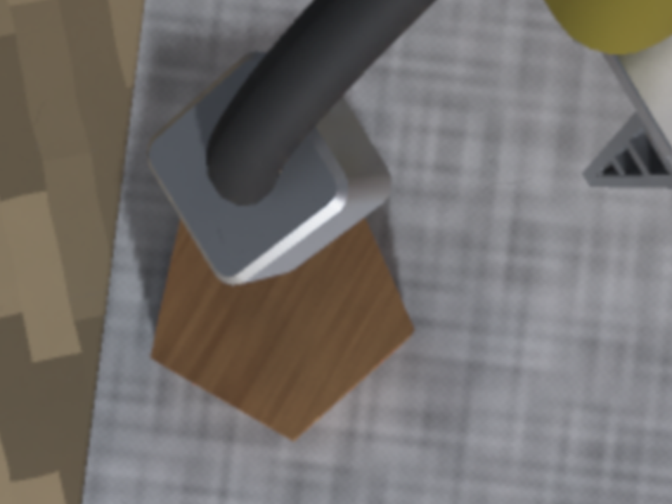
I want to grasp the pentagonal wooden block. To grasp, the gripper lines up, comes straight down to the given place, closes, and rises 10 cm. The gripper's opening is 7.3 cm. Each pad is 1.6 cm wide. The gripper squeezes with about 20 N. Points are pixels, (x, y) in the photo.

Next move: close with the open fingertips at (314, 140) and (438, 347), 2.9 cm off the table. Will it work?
No
